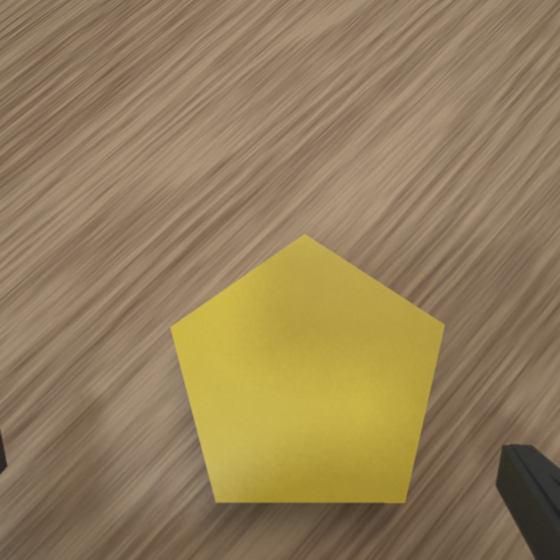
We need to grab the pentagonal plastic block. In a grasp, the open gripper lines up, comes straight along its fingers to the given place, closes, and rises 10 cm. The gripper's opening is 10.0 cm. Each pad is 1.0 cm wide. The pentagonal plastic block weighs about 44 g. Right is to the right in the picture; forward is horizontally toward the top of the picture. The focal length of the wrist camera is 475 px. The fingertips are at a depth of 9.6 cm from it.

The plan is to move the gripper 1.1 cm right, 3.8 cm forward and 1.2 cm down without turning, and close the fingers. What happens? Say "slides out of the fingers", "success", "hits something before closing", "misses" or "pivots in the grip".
misses

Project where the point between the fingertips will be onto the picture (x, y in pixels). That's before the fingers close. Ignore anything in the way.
(296, 291)
